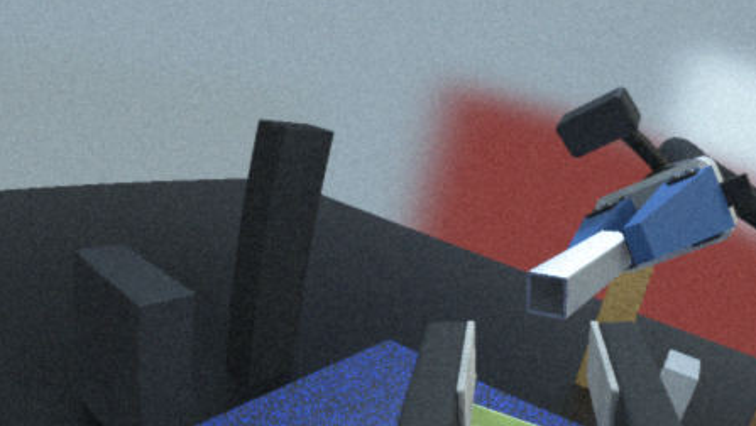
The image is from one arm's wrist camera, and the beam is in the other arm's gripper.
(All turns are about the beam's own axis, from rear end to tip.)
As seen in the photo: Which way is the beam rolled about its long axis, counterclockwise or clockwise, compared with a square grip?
Clockwise
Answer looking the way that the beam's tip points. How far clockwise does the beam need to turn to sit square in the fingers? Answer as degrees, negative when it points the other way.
+26
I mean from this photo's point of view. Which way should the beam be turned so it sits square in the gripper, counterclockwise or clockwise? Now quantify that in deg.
Counterclockwise, 26°
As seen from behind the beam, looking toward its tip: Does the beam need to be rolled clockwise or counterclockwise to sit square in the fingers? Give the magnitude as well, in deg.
Clockwise, 26°
